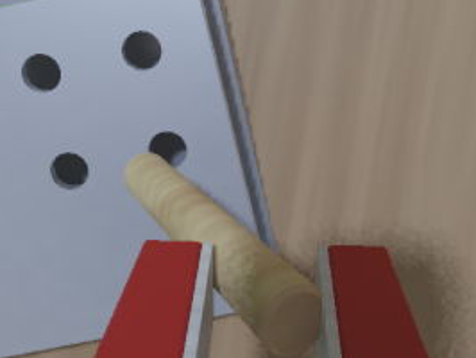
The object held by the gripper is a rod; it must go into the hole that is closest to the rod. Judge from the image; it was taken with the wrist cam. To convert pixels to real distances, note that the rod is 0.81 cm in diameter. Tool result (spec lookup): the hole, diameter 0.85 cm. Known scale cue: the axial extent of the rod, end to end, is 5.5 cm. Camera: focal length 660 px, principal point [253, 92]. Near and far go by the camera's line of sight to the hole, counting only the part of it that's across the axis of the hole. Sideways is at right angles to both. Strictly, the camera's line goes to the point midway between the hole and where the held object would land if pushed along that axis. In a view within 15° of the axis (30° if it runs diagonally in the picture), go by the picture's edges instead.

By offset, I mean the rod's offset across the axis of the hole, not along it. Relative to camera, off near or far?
Near
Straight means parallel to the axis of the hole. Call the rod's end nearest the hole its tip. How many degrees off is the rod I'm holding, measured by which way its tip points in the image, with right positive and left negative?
-23°
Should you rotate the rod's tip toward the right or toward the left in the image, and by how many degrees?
Toward the right, 23°
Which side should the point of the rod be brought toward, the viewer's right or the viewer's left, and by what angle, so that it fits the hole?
The viewer's right, 23°
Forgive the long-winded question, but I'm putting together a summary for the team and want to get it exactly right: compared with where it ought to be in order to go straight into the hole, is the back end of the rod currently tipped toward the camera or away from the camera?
Toward
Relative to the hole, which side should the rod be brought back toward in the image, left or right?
Right
